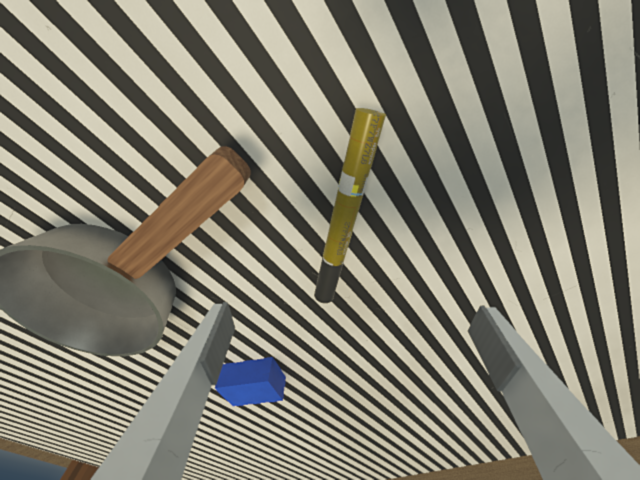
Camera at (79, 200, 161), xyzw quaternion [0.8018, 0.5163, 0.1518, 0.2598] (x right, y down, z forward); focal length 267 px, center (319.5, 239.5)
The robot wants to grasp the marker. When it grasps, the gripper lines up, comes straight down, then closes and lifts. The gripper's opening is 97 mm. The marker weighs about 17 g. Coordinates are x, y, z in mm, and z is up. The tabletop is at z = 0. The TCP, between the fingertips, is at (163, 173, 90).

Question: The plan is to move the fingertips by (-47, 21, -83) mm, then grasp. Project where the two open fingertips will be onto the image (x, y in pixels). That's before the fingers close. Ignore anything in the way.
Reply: (257, 132) and (434, 131)

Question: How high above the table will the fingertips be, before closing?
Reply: 7 mm

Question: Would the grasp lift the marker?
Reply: Yes.
